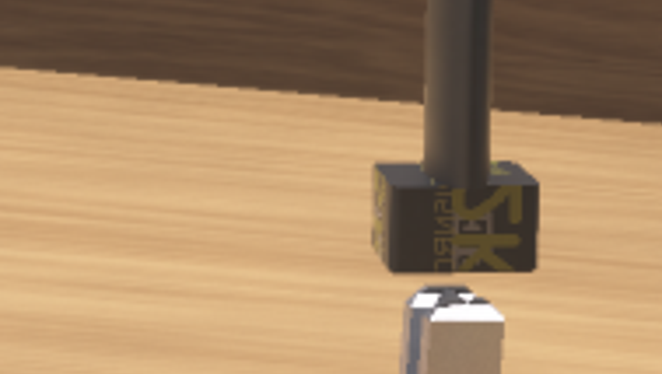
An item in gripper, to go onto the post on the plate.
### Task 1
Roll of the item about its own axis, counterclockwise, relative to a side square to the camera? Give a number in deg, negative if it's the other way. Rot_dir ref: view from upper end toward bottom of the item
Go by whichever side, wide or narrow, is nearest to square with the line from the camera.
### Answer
9

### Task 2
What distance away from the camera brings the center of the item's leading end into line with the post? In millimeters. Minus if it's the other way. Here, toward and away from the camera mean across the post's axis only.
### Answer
2.0

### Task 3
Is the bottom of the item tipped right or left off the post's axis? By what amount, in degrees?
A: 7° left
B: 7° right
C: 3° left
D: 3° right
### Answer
D

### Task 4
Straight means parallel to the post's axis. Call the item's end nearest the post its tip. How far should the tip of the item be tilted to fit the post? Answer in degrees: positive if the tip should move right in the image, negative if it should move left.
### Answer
-3°

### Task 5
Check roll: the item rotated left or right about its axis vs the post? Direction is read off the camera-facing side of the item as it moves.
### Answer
Left

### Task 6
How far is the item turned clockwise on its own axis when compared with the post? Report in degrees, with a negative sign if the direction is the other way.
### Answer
12
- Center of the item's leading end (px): x=453, y=259
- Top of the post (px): x=455, y=293
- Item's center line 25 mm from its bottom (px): x=459, y=29
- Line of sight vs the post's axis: 77°
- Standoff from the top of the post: 4.1 mm
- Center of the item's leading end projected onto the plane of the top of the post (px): x=450, y=297
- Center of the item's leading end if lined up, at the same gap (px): x=458, y=256
